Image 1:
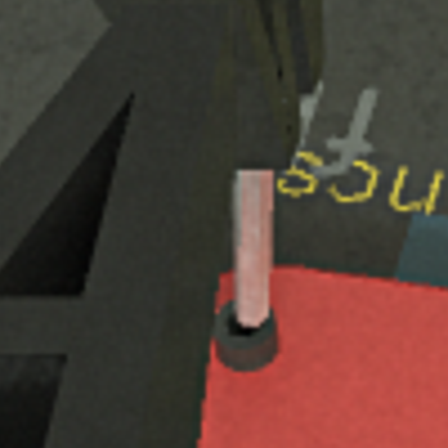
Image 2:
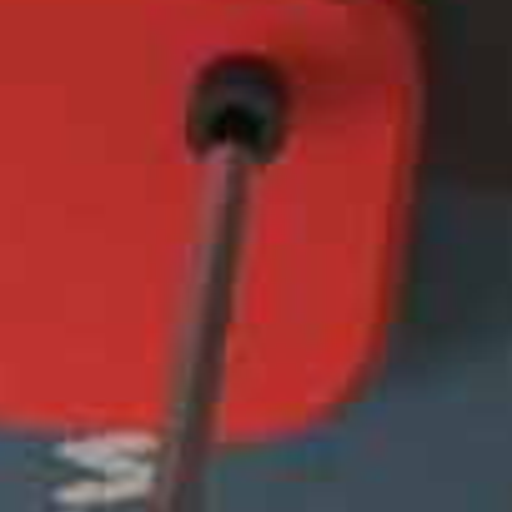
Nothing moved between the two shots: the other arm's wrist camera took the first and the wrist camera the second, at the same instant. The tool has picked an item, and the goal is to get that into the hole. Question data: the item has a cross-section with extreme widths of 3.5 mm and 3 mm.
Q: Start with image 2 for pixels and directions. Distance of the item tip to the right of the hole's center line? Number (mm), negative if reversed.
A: 0.0

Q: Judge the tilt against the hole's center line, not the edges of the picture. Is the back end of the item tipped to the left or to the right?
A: left

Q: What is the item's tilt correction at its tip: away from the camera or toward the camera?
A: The tip needs 8° away from the camera.

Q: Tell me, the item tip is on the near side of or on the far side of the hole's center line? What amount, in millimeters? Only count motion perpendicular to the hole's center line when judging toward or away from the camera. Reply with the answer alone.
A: far side, 1.0 mm

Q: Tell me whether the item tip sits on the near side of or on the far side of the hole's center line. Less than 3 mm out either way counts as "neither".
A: neither

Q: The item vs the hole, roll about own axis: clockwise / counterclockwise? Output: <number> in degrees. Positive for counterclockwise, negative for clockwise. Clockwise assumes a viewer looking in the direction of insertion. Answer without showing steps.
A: 2
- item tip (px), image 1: [251, 313]
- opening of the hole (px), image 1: [243, 323]
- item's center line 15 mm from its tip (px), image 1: [253, 227]
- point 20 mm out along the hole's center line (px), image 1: [220, 195]
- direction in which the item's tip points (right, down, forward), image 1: [-0.10, 0.60, 0.79]
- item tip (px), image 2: [232, 159]
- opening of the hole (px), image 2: [235, 130]
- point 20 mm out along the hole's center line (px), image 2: [216, 320]
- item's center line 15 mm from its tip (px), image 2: [204, 327]
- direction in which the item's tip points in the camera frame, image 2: [0.13, -0.78, 0.61]
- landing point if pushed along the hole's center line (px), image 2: [234, 143]
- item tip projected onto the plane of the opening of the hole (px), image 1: [253, 324]
